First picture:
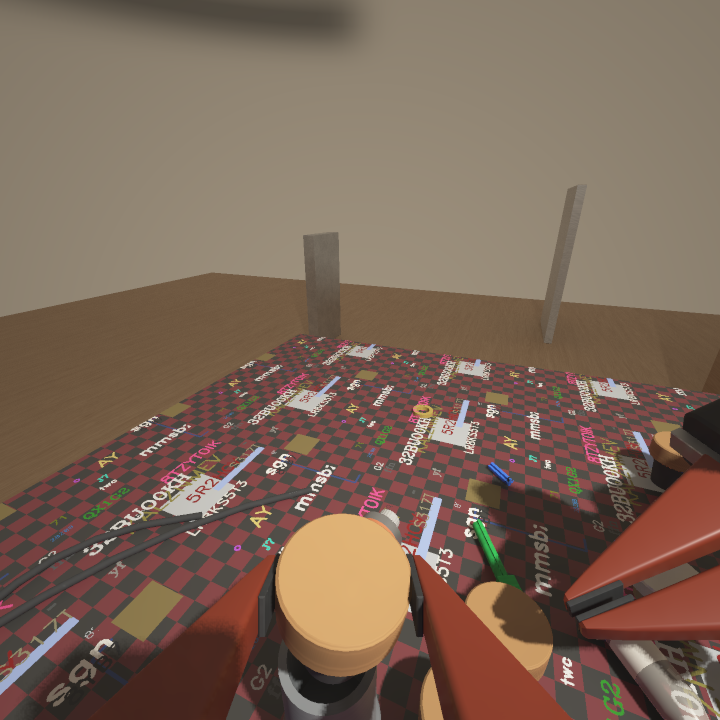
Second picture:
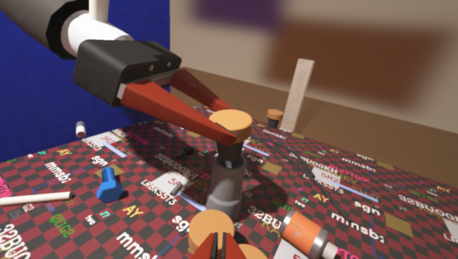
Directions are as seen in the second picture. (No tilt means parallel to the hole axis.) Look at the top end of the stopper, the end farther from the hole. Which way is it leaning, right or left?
Left

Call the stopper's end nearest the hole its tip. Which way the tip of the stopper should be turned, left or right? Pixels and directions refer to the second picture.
It should be turned to the left.

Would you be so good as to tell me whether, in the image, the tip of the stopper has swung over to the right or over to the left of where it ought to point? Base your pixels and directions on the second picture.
It has swung 5° over to the right.

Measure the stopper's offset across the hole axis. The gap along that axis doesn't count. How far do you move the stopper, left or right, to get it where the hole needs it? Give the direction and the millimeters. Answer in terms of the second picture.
1.7 mm right

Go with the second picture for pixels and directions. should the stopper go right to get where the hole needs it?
yes

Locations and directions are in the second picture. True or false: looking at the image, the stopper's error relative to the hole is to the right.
False

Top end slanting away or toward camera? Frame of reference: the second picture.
toward

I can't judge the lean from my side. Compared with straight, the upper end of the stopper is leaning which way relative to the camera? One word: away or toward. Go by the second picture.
toward

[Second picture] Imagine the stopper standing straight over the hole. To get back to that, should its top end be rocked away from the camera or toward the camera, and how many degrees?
Away from the camera, 6 degrees.

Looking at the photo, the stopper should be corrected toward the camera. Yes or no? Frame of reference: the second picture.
No

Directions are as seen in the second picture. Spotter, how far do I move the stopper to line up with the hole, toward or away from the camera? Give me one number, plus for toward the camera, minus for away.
-2.5 mm
